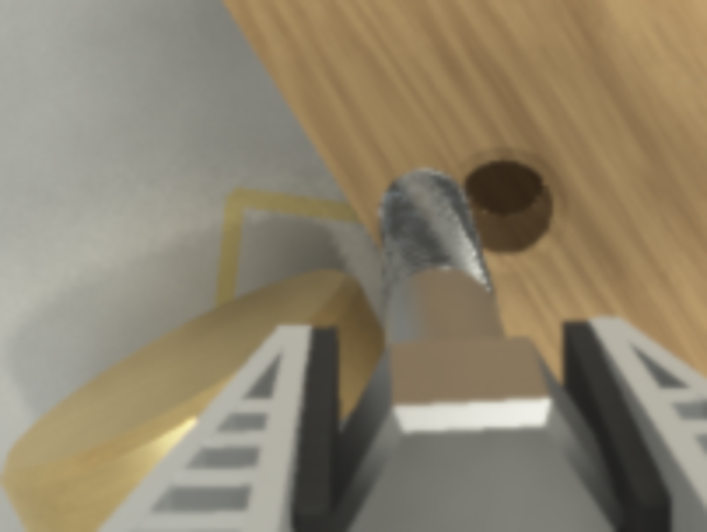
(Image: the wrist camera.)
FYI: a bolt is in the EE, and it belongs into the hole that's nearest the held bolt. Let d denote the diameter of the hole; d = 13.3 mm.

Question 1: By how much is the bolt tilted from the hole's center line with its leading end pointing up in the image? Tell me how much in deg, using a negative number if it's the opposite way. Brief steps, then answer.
Leading end at [423, 210]
50 mm back along its center line: [452, 384]
If it were straight, that would be at [386, 337]
The difference has a component of 46.6 px down in the image
At about 11.01 px/mm, that's 46.6 / 11.01 = 4.2 mm
Its back end leans asin(4.2 / 50) = 5° that way, so its leading end points up in the image
So: 5

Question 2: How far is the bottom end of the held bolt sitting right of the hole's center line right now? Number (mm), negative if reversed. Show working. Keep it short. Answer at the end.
Leading end at [423, 210], hole at [504, 209]
Gap along the axis ≈ 4.5 mm
Pushed straight in, it lands at [426, 203]
Its miss has a component of 78.3 px left
Scale that way ≈ 7.4 px/mm
Offset = 78.3 / 7.4 = 10.6 mm
So: -10.6

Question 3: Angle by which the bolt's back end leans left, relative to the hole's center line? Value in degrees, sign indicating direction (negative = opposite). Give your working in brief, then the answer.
Leading end at [423, 210]
50 mm back along its center line: [452, 384]
If it were straight, that would be at [386, 337]
The difference has a component of 65.6 px right
At about 11.27 px/mm, that's 65.6 / 11.27 = 5.8 mm
Its back end leans asin(5.8 / 50) = 7° that way, so its leading end points left
So: -7

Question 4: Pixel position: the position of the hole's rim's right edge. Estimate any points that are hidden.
[553, 211]

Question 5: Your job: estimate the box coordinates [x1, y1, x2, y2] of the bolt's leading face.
[380, 168, 467, 252]
